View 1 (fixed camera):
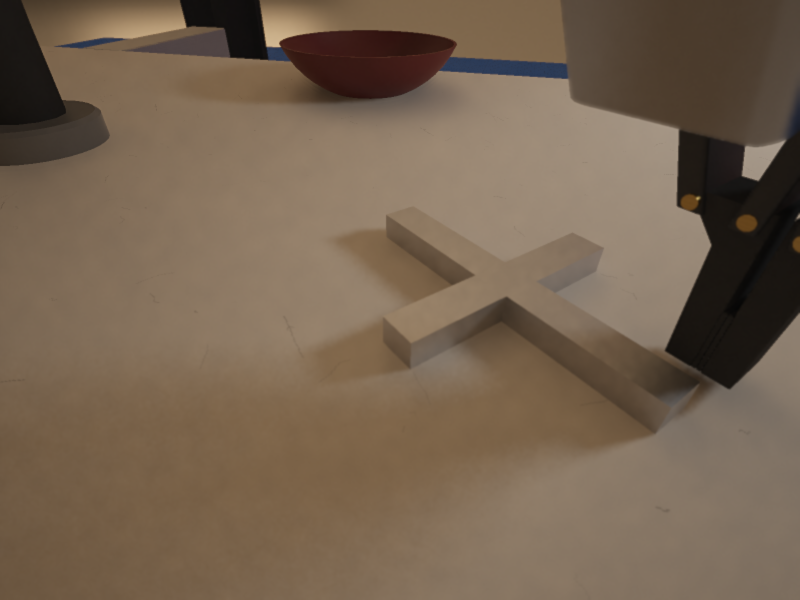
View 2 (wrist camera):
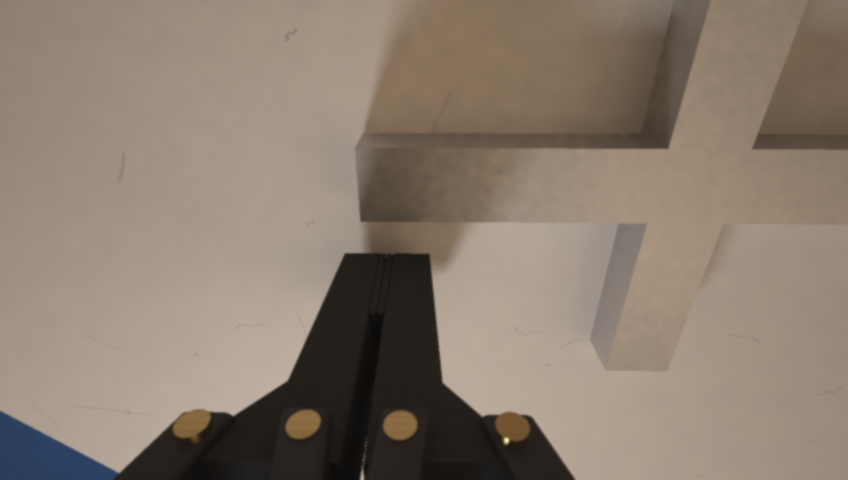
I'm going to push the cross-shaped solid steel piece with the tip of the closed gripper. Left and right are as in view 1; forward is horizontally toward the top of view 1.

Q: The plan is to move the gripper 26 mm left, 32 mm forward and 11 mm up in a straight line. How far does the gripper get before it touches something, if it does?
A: All the way
